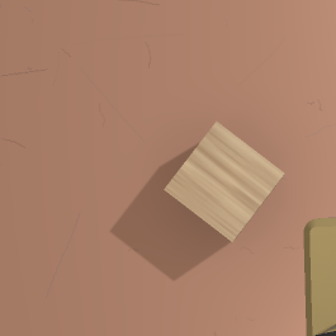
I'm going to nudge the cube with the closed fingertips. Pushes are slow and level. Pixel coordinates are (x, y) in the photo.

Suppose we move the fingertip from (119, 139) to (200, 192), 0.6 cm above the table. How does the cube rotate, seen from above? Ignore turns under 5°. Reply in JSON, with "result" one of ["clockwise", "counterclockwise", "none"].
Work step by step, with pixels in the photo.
In the photo, it goes mostly right.
The center of mass is at (226, 182).
The push's line passes below the center of mass.
Pushing right, below the center of mass, turns it counterclockwise.
Answer: {"result": "counterclockwise"}
